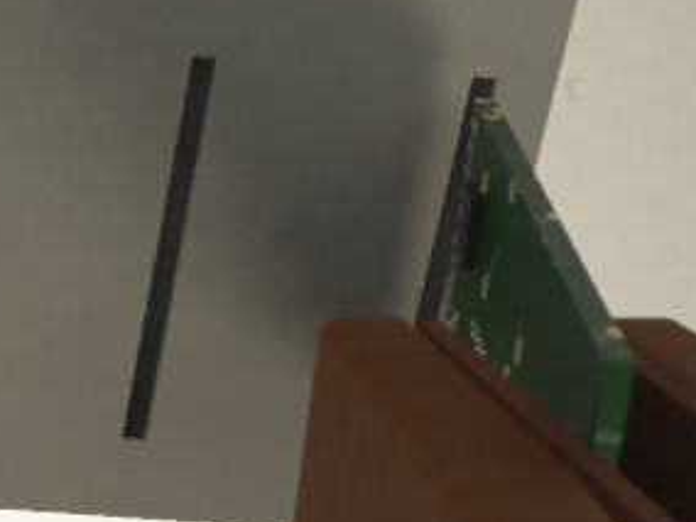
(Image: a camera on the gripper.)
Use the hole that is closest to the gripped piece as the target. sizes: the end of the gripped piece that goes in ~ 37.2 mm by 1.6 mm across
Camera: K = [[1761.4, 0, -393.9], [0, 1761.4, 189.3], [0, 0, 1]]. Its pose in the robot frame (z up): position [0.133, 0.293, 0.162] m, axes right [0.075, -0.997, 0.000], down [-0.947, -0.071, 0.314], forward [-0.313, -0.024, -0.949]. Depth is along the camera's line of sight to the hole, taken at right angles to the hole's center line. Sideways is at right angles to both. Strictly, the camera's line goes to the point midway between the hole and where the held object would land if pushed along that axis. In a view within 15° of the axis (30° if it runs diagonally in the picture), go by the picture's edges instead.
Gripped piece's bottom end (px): [454, 302]
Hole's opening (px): [438, 274]
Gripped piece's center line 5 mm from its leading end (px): [460, 320]
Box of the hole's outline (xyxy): [384, 77, 497, 457]
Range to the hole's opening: 18.1 cm
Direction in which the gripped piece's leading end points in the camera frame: [0.34, -0.26, 0.90]
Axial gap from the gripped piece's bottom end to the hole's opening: 0.0077 m
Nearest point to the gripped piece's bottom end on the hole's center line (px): [477, 305]

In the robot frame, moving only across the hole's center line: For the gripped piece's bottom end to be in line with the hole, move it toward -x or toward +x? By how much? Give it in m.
-x, 0.0001 m

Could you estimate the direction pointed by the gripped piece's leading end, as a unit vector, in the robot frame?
[-0.02, -0.35, -0.94]

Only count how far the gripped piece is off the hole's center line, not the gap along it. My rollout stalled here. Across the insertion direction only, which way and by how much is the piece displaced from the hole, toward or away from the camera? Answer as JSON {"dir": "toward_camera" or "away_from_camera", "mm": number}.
{"dir": "toward_camera", "mm": 1.8}

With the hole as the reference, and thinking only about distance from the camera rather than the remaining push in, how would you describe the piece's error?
Closer to the camera than the target

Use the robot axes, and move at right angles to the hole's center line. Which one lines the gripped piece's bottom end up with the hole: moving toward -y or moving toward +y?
-y

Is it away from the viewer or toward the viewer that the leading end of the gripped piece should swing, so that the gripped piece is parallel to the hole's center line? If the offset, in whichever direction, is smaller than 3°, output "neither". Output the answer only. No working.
Toward

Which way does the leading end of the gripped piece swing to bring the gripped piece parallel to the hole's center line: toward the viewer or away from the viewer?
Toward

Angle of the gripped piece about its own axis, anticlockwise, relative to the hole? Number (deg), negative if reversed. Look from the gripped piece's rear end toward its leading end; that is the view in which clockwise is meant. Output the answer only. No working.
4

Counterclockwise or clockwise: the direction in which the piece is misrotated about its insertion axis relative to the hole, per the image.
counterclockwise

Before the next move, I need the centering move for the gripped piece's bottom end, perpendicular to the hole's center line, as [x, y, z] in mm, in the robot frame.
[-0.1, -2.1, 0.0]

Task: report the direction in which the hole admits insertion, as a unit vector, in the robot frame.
[0.00, 0.00, -1.00]
